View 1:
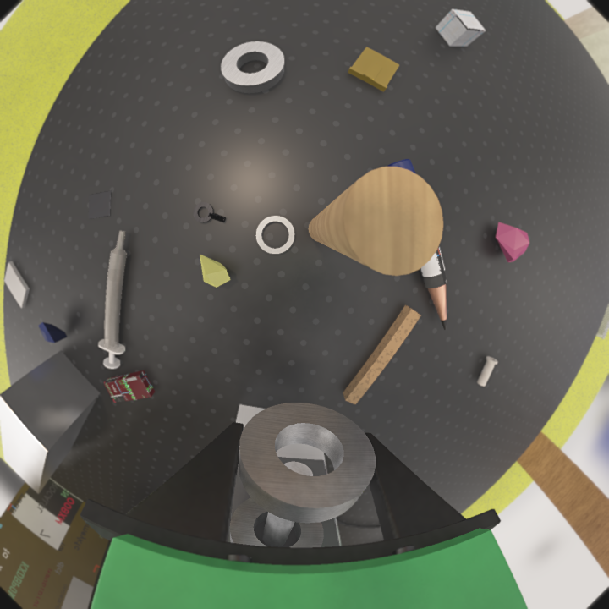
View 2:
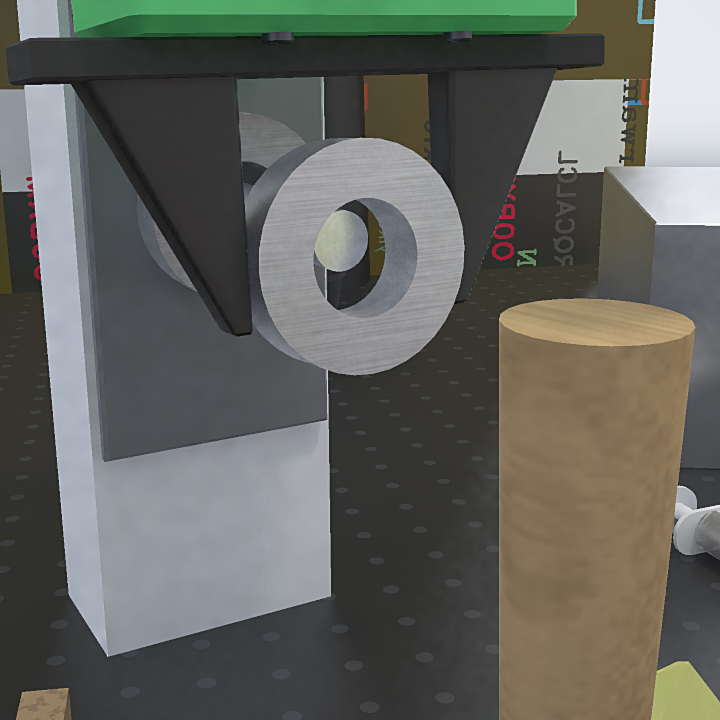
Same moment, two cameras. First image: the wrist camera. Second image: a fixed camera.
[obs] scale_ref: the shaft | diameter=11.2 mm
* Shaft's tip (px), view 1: (295, 474)
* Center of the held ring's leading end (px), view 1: (302, 467)
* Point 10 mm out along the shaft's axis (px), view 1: (301, 455)
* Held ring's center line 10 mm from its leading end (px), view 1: (309, 449)
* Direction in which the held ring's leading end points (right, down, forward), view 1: [-0.19, 0.92, 0.33]
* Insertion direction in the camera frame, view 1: [-0.20, 0.95, 0.25]
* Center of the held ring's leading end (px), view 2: (336, 253)
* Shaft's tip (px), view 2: (341, 241)
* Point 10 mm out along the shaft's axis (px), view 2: (368, 249)
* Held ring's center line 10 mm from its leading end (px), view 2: (363, 257)
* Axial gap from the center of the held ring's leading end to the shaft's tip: 2 mm
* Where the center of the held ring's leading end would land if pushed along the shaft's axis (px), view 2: (331, 251)
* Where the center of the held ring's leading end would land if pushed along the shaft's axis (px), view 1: (301, 470)

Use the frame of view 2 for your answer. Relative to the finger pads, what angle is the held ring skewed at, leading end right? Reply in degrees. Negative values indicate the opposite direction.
+1

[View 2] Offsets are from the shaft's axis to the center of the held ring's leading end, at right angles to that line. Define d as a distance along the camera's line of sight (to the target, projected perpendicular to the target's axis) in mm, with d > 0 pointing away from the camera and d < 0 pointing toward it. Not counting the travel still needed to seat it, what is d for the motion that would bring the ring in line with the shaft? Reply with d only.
1

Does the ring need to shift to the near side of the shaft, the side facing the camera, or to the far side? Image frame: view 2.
far

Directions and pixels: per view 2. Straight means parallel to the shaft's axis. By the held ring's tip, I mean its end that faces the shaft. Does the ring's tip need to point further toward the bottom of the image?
No

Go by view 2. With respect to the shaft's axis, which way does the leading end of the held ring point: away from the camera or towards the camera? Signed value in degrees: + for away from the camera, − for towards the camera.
+1
